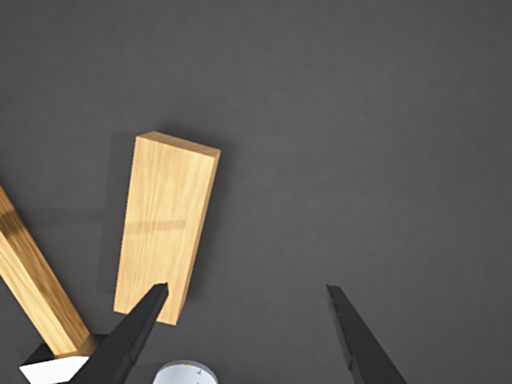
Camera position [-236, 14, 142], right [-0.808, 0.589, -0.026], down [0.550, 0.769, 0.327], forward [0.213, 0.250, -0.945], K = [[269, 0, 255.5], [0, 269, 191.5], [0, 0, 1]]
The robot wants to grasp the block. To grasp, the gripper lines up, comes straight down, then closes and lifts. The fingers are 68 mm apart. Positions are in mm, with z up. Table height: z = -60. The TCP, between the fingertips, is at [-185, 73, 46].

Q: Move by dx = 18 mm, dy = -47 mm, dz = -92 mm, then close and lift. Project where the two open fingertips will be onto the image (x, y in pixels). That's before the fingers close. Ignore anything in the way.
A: [148, 172] and [242, 172]

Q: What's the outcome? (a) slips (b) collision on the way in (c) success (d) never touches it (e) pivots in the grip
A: b

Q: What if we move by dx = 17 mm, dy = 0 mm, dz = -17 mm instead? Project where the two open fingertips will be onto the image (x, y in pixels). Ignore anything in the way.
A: [155, 280] and [289, 282]

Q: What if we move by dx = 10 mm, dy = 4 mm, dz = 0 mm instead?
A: [158, 304] and [310, 306]

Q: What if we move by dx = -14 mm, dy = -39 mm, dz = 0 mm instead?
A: [126, 202] and [302, 203]

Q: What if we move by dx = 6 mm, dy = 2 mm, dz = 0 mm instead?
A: [160, 296] and [315, 299]

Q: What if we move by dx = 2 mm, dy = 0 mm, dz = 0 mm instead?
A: [165, 290] and [321, 292]

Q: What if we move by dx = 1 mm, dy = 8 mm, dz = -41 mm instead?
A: [200, 251] and [316, 252]

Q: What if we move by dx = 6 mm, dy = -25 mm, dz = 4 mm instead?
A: [113, 258] and [281, 259]

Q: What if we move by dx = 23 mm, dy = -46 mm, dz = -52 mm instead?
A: [116, 195] and [231, 196]
